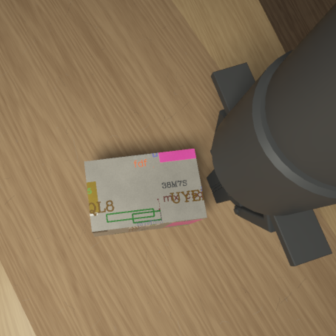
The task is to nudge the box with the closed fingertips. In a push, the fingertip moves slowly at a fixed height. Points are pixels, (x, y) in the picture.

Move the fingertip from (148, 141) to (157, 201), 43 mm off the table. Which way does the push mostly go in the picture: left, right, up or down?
down

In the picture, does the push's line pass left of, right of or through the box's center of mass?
Right of it

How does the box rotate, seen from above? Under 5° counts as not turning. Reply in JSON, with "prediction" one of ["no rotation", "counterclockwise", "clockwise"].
{"prediction": "clockwise"}
